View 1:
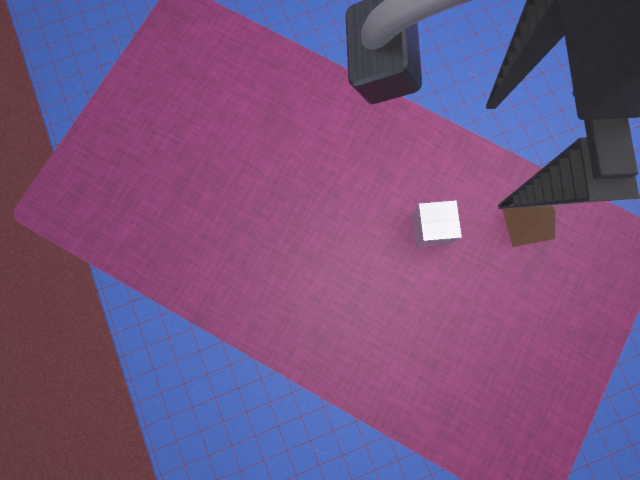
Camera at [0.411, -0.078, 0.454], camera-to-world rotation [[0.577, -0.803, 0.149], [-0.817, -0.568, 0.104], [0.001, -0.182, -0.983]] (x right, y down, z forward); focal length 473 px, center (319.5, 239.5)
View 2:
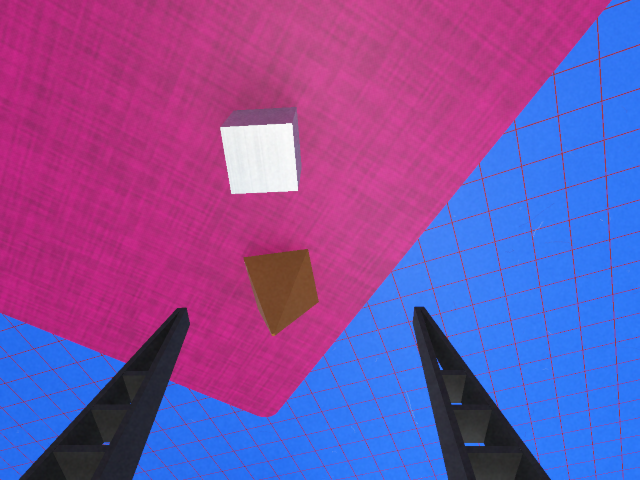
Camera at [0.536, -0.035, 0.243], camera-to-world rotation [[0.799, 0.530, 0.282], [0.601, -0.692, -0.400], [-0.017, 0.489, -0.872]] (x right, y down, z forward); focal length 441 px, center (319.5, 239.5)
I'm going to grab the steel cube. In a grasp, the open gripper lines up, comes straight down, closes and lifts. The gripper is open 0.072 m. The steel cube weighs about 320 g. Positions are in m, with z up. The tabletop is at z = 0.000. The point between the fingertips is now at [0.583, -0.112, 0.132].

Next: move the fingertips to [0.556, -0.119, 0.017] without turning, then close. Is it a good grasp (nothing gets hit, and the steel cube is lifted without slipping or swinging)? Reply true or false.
true

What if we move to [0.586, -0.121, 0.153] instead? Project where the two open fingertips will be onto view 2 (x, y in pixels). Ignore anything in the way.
[162, 386] and [412, 386]

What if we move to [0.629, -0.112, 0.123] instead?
[305, 360] and [502, 359]

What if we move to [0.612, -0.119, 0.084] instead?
[269, 288] and [433, 287]

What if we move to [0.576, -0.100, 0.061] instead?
[231, 189] and [393, 187]
